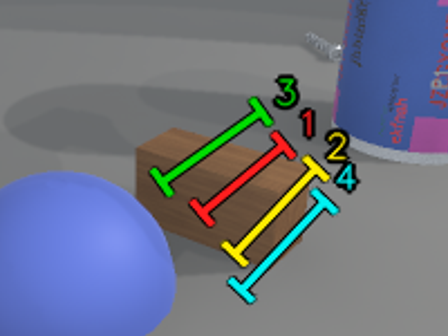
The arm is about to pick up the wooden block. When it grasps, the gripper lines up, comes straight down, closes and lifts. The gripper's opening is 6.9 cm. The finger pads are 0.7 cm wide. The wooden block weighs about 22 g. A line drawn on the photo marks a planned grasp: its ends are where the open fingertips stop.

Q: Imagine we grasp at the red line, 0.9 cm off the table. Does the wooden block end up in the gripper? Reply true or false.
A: false
